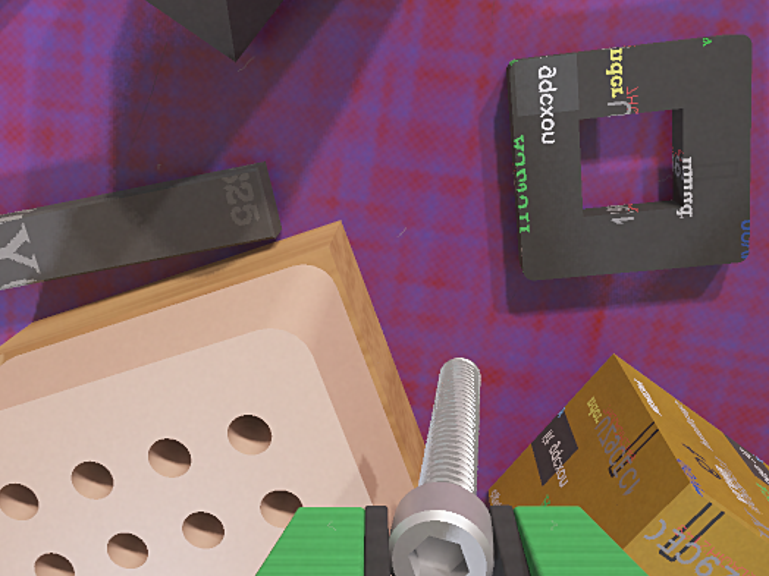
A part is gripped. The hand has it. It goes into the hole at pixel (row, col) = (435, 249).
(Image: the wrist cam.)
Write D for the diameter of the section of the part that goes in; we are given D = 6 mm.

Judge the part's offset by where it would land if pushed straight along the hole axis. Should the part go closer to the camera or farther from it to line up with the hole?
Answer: Farther

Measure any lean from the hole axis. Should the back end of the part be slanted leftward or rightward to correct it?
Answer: It should be slanted rightward.

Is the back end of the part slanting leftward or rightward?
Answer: It slants leftward.

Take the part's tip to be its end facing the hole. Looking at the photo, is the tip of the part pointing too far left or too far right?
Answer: It's pointing too far right.

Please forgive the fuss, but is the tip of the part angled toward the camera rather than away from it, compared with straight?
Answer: No

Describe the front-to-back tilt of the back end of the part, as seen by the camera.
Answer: Leaning toward the camera

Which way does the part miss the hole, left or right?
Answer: right

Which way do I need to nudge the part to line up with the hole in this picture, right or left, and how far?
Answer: Left, 30.1 mm

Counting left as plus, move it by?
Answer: 30.1 mm
